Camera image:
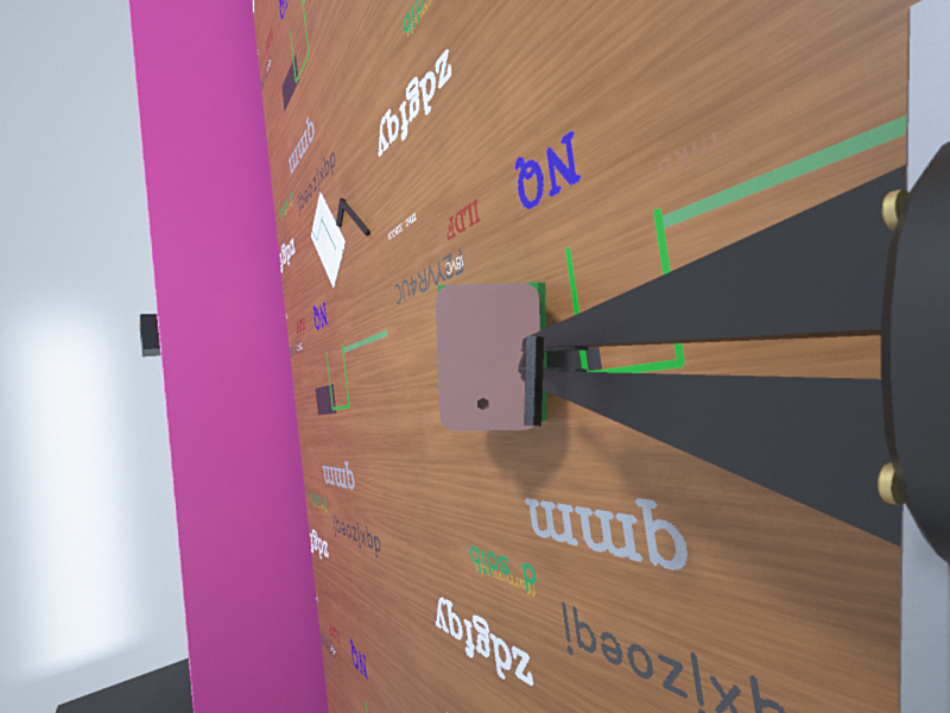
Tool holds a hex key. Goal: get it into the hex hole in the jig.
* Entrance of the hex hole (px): (483, 403)
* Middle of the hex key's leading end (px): (524, 369)
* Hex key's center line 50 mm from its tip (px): (531, 353)
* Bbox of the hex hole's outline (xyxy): [477, 397, 489, 410]
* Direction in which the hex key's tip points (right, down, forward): [0.04, 0.12, 0.99]
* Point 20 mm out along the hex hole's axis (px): (481, 412)
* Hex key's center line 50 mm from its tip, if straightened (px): (532, 385)
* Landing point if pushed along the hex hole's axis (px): (522, 364)
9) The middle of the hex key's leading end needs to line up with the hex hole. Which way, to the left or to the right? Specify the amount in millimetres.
Left, 17.9 mm
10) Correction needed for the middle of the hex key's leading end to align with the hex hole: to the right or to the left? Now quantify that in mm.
Left, 17.9 mm
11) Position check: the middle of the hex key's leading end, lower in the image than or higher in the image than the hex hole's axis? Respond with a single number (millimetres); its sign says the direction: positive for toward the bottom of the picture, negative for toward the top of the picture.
-18.3
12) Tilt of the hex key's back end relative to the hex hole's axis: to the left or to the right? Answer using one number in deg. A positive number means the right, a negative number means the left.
0
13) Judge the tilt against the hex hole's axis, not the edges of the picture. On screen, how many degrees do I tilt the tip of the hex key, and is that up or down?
12°, up
